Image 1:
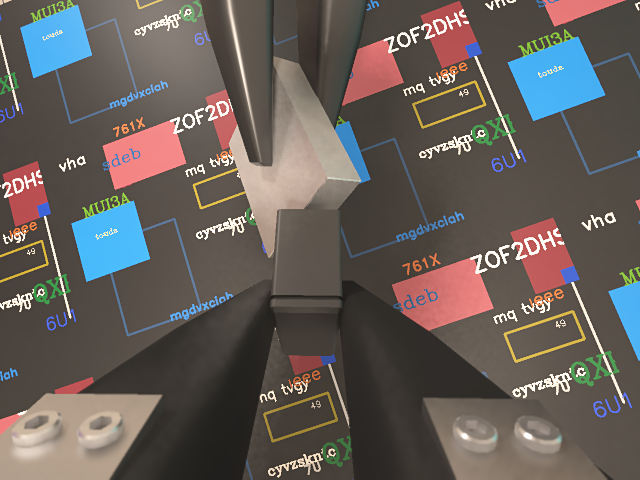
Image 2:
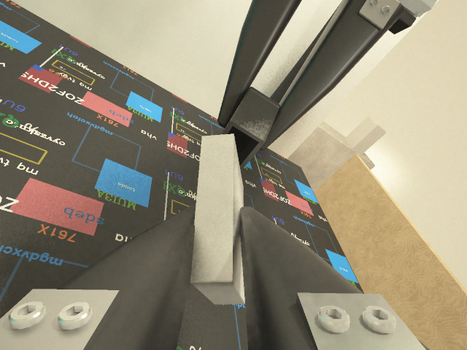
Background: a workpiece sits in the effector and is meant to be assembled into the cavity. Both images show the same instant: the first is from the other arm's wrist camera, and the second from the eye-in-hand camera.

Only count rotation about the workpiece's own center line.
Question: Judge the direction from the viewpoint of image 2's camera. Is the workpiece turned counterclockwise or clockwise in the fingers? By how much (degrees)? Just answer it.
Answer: 8.4° counterclockwise
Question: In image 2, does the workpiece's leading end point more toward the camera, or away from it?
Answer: Away
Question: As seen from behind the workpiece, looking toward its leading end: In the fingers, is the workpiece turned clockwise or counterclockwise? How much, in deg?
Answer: 8.4° counterclockwise
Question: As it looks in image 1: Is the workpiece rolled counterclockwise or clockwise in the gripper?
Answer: Clockwise
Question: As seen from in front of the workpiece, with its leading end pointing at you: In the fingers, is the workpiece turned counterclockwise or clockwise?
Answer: Clockwise
